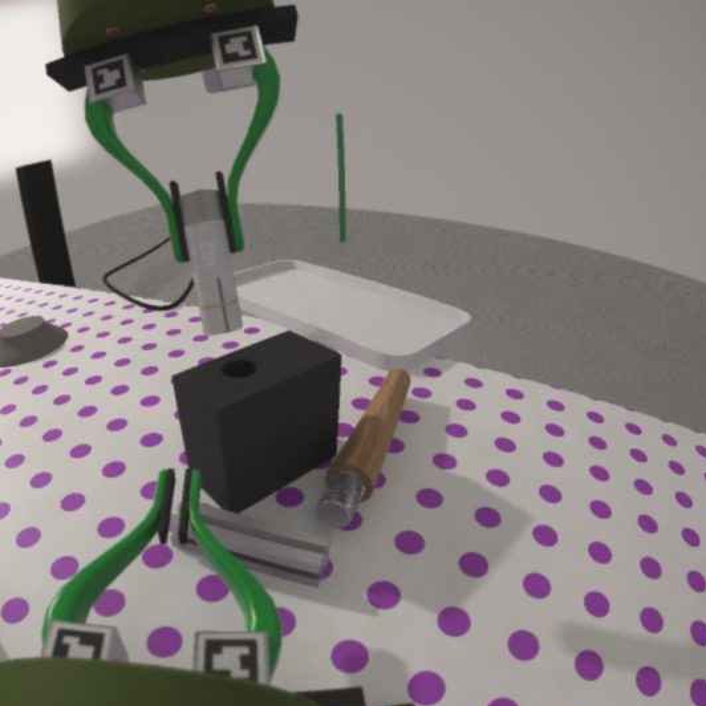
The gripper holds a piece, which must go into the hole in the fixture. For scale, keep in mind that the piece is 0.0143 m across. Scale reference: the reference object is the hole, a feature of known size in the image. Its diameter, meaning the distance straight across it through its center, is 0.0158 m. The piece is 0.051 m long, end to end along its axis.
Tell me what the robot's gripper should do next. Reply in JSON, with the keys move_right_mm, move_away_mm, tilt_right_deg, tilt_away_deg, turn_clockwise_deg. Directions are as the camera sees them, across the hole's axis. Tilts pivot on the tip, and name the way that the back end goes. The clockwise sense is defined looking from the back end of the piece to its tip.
{"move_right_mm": 4.8, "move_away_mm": 22.0, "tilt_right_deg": 5, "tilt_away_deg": -16, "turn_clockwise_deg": 0}
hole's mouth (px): (239, 368)
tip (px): (223, 331)
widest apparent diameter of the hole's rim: 37 px
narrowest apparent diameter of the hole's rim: 17 px
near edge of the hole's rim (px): (240, 377)
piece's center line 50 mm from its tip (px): (198, 193)
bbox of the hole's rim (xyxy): [221, 359, 257, 377]
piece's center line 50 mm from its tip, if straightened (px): (209, 191)
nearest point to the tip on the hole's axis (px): (234, 307)
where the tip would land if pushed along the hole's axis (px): (230, 396)
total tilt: 17°
